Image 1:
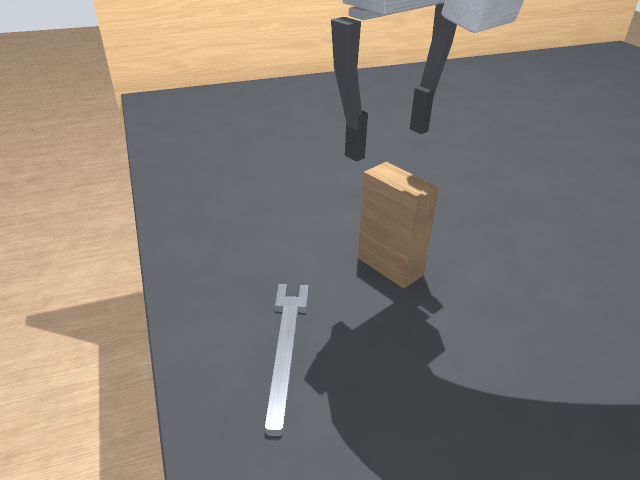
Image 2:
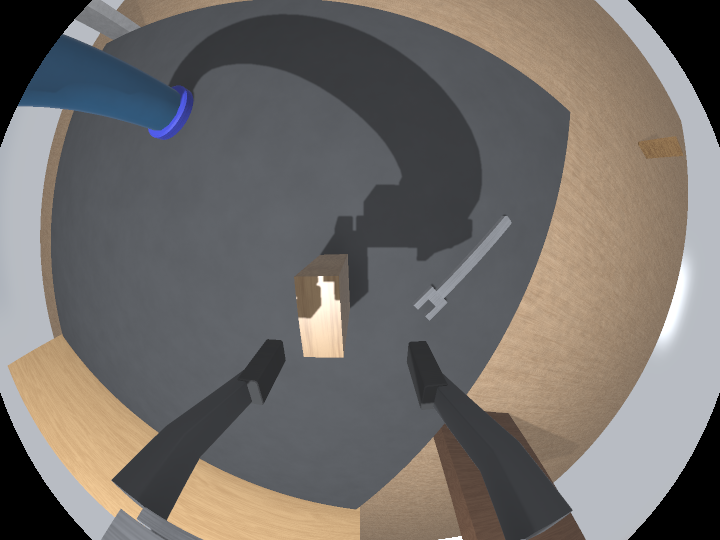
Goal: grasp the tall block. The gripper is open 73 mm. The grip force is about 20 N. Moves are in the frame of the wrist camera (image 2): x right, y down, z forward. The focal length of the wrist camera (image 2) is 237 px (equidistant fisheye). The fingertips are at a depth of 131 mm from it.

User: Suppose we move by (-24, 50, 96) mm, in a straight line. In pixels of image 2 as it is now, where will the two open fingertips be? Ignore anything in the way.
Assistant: (293, 364) and (363, 367)

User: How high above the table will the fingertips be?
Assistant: 73 mm

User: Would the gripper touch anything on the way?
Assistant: No

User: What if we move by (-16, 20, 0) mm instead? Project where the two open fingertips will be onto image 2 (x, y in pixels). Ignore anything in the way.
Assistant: (263, 377) and (379, 383)

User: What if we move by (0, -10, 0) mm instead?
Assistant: (283, 336) and (408, 337)
